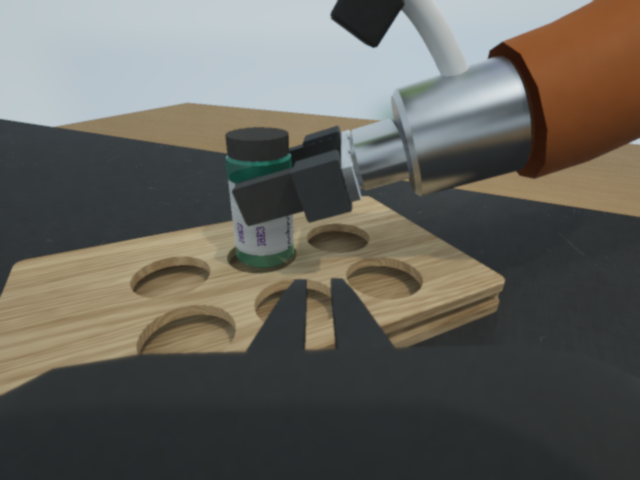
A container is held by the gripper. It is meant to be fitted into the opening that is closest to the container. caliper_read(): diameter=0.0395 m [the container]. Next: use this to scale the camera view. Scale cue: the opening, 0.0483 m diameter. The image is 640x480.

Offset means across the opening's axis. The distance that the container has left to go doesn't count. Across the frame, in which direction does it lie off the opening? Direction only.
right
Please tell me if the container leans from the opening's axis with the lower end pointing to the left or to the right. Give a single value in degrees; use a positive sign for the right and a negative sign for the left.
0
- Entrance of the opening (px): (262, 254)
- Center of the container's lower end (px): (265, 254)
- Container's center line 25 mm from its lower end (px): (263, 221)
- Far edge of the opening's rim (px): (261, 238)
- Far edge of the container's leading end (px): (264, 242)
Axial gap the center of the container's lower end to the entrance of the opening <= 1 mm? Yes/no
Yes
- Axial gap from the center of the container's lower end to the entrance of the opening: 0.2 mm
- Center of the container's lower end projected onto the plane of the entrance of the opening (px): (265, 254)
